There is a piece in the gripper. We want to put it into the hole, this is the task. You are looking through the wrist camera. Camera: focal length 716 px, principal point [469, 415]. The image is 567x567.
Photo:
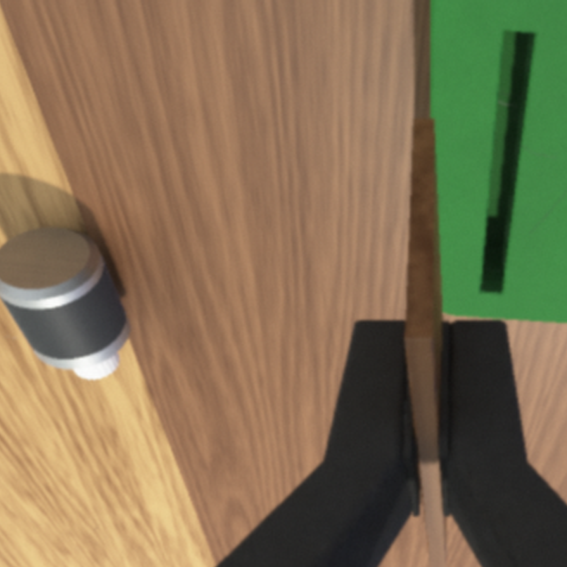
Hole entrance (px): [502, 185]
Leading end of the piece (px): [432, 278]
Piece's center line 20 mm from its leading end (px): [432, 374]
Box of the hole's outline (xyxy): [480, 31, 535, 293]
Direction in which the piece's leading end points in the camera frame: [-0.02, -0.81, 0.58]
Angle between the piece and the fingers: 3.6 deg
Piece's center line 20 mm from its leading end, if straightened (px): [423, 376]
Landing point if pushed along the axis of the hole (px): [445, 156]
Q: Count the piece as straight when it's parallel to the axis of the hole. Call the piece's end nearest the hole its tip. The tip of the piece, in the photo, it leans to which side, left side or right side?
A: left
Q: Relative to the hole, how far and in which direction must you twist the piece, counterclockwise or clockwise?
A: Twist it 3.0° clockwise.
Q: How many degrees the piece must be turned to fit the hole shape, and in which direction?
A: 3.0° clockwise
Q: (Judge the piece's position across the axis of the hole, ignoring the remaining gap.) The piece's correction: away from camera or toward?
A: Away from the camera.
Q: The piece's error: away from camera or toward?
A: Toward the camera.
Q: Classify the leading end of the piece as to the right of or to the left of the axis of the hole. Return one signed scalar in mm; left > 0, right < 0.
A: 11.4
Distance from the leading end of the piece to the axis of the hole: 12.8 mm
